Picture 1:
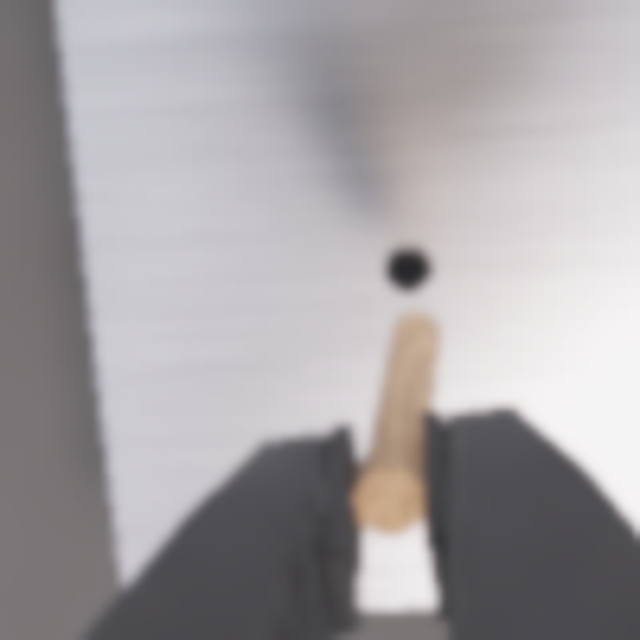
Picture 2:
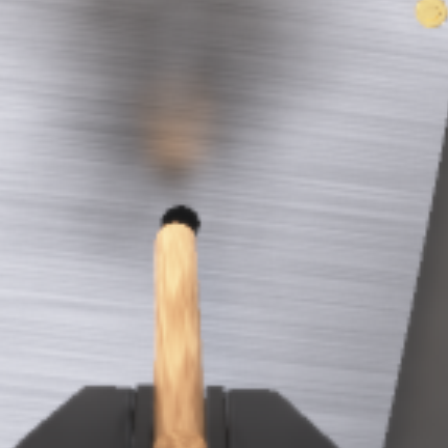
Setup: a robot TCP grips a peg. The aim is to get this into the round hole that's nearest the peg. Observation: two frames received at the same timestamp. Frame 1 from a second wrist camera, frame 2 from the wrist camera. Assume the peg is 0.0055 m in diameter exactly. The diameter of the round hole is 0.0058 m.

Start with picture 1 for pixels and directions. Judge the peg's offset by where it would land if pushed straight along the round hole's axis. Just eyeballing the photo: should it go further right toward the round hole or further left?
It should go further left.

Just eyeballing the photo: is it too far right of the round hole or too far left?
It's too far right.

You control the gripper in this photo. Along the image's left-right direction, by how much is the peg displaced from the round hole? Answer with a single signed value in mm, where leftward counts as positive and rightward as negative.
-1.2 mm

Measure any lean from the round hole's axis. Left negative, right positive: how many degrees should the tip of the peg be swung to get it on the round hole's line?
-2°

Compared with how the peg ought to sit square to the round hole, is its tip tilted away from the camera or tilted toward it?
Away from the camera

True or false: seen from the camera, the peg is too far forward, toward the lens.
False
